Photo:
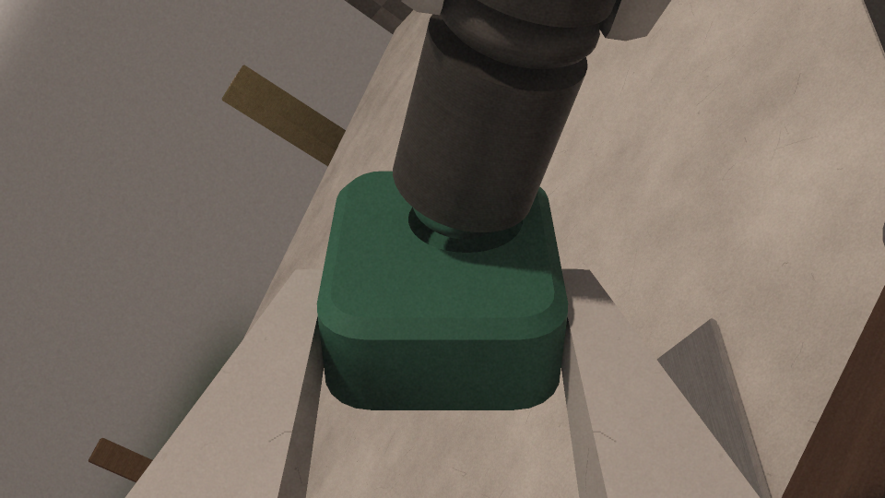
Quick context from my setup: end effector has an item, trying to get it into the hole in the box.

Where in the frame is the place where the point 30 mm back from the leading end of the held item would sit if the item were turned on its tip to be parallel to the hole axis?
[456, 39]

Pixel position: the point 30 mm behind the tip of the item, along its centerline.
[504, 55]

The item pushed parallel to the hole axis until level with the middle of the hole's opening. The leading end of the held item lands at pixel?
[454, 218]

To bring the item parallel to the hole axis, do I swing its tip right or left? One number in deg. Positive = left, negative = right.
-14

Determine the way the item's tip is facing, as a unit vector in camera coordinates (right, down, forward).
[-0.23, 0.70, 0.67]

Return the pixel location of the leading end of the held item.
[454, 209]

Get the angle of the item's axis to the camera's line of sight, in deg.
51°

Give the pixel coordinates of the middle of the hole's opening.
[465, 218]

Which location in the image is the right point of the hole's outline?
[522, 219]

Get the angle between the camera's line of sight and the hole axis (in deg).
55°

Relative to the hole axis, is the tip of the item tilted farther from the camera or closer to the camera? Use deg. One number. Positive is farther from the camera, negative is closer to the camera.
6

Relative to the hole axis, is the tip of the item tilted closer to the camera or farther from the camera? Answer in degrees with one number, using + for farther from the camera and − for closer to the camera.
6
